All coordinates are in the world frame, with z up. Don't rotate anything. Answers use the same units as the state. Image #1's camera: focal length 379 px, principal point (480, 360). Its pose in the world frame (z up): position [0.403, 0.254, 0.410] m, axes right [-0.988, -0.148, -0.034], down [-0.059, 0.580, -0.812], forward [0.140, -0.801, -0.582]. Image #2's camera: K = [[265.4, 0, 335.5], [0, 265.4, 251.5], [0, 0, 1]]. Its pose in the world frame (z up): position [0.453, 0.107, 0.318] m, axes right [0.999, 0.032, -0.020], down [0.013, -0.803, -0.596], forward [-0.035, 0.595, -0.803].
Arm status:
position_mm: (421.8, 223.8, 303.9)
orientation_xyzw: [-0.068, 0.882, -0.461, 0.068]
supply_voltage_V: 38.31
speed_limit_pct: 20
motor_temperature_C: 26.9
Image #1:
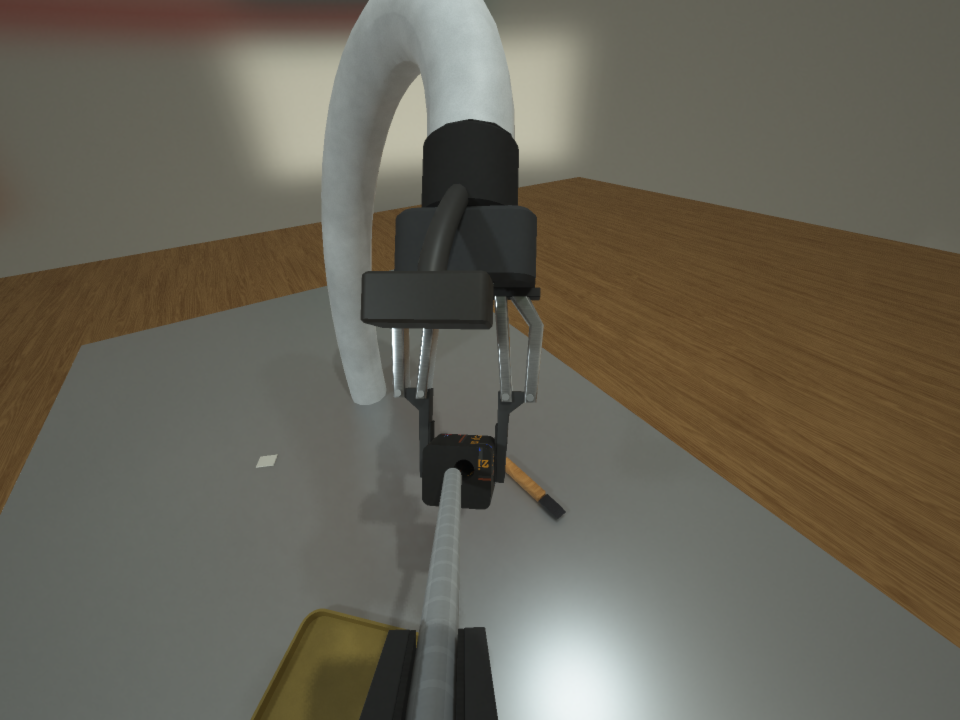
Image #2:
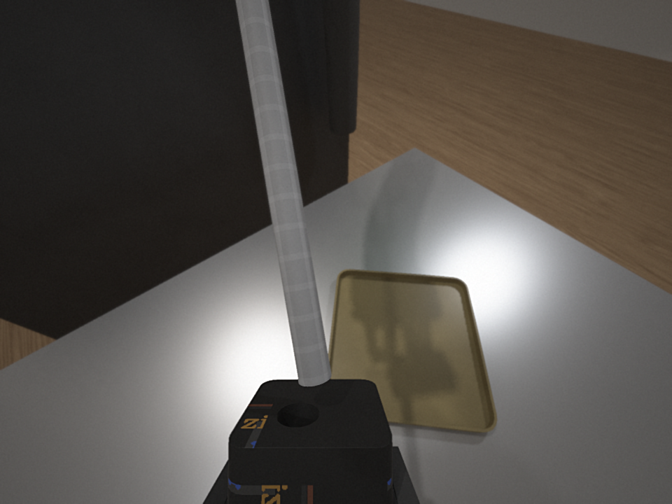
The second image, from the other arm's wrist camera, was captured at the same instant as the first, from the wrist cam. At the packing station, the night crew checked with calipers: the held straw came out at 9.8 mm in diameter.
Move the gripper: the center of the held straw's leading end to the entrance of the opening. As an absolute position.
(417.3, 215.0, 299.3)
